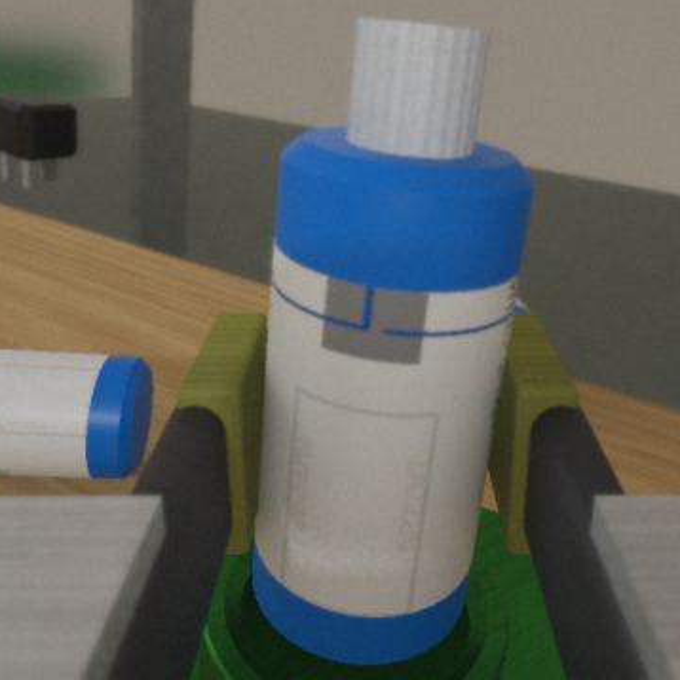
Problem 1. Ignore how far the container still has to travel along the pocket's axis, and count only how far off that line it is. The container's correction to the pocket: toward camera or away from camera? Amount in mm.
Away from camera, 2 mm.

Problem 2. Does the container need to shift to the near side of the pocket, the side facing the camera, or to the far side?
far

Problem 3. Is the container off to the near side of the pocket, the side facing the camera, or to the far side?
near
